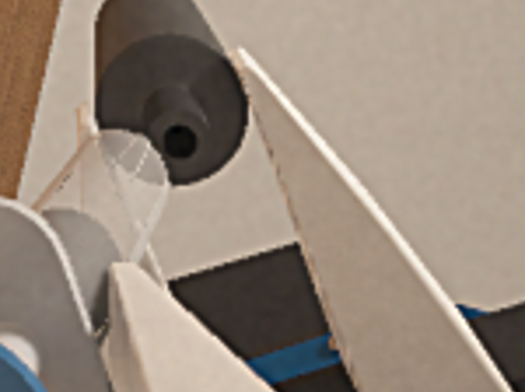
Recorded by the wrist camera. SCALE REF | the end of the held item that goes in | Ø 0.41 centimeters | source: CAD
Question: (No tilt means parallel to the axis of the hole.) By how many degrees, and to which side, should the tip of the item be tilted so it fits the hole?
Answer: 15° to the left

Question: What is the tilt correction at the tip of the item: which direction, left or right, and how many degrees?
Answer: Left, 15°

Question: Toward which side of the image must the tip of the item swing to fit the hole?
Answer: Left

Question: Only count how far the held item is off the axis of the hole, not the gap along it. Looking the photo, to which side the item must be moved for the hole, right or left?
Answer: Right

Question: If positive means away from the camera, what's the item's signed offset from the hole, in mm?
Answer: -1.8 mm

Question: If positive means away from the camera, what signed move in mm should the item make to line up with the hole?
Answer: +1.8 mm

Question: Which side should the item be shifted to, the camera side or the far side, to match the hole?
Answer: The far side, 1.8 mm.
